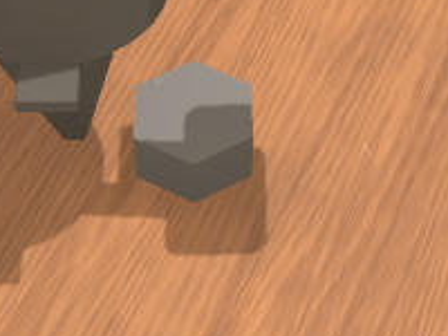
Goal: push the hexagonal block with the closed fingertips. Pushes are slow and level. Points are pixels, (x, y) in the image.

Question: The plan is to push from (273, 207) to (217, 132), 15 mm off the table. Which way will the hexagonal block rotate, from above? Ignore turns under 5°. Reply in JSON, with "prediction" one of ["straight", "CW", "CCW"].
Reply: {"prediction": "CCW"}
